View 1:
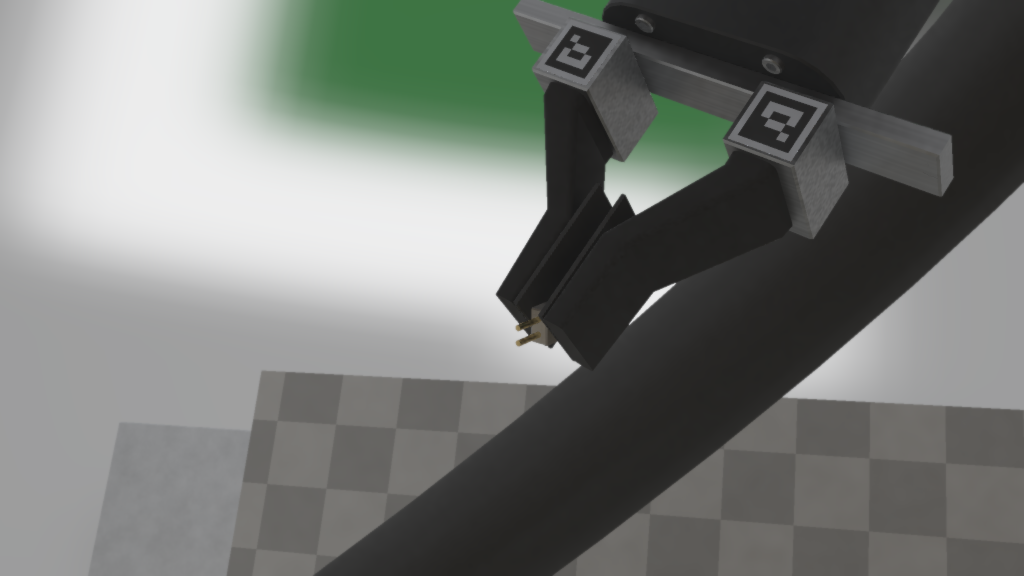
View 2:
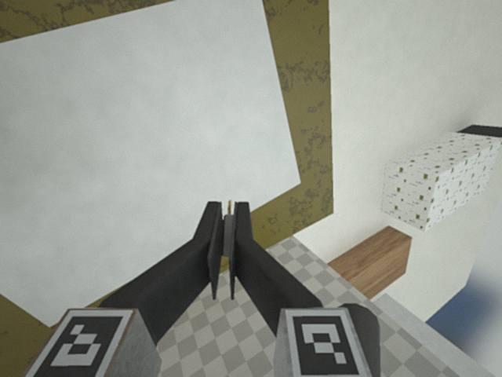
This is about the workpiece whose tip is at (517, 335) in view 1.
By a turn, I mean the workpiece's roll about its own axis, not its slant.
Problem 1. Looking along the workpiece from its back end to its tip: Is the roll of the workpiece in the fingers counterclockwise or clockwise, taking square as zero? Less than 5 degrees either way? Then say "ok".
Clockwise

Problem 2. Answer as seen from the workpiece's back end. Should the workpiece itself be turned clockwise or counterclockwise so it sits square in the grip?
Counterclockwise

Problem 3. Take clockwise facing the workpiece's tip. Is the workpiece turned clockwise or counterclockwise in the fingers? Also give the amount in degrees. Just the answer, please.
Counterclockwise, 12 degrees
